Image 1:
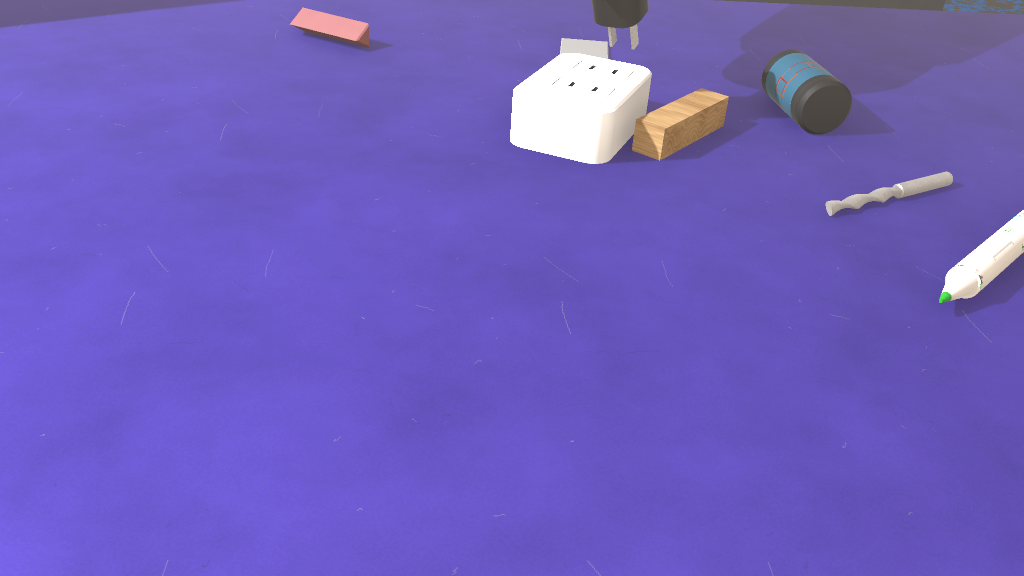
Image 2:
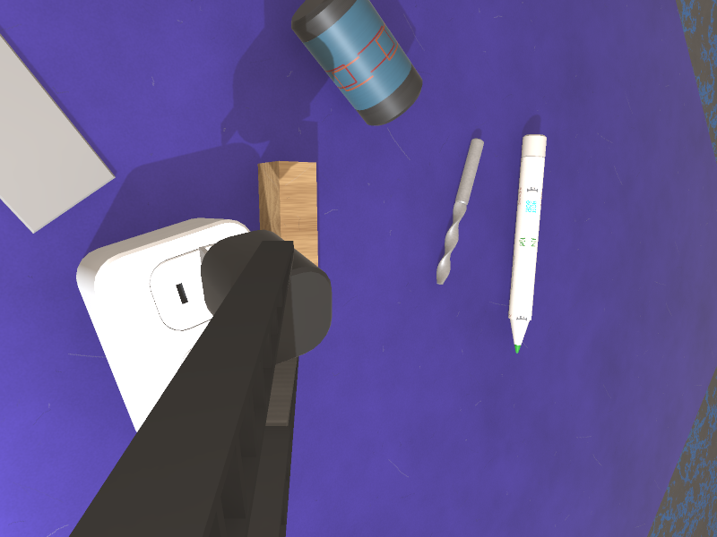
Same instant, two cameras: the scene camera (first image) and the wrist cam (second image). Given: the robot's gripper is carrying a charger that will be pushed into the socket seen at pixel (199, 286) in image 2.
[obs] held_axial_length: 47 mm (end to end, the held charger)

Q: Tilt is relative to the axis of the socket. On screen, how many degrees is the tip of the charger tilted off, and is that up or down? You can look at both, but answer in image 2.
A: 18°, up

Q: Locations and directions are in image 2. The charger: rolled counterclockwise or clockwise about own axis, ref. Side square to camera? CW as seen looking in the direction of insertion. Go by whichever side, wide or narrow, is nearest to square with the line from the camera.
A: Clockwise

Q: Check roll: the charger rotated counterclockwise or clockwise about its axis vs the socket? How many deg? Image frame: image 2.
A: Clockwise, 4°

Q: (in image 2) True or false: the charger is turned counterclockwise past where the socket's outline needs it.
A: False

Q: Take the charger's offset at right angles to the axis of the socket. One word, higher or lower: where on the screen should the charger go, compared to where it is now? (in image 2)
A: lower

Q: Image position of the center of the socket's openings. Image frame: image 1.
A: [603, 69]

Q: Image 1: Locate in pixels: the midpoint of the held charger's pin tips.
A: [624, 45]

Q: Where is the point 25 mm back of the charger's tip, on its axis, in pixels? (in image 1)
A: [620, 3]

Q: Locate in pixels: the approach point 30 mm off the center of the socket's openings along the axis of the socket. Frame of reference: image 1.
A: [610, 13]

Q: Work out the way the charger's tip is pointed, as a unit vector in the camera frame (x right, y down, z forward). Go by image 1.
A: [0.17, 0.69, 0.70]

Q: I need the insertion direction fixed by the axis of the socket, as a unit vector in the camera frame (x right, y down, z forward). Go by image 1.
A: [-0.06, 0.84, 0.54]

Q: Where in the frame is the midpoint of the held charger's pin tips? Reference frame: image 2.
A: [221, 250]

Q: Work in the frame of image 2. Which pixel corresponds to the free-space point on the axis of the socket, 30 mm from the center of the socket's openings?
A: [239, 298]

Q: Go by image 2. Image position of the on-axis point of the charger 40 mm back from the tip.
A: [278, 307]

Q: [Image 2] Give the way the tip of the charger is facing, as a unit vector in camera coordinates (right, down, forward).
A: [-0.56, -0.40, 0.72]

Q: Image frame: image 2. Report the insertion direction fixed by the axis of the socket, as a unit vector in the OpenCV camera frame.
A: [-0.62, -0.09, 0.78]

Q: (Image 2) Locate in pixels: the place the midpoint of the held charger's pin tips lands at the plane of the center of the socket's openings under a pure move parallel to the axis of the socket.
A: [207, 248]

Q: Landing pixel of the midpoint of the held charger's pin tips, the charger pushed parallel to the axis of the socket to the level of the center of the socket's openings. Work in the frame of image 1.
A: [621, 65]

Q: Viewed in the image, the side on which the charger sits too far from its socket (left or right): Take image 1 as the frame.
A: Right

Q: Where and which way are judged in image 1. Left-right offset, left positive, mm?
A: -9.5 mm
